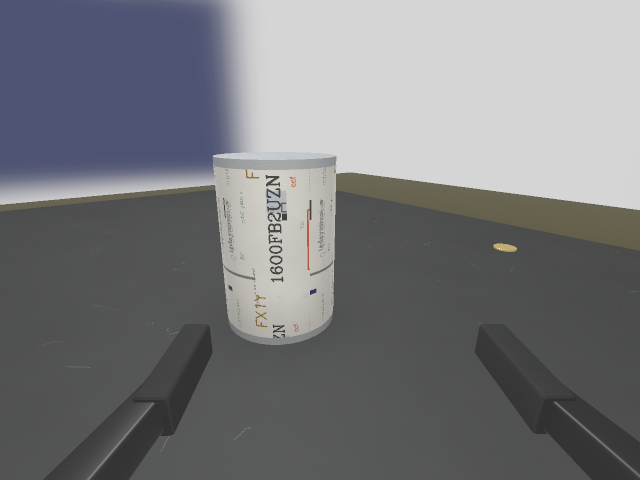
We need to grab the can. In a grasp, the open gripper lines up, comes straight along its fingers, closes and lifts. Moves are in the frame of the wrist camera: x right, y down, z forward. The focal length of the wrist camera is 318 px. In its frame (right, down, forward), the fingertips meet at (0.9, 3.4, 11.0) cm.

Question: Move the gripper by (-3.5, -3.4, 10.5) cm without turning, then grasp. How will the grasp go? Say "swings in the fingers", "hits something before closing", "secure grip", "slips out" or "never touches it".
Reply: secure grip
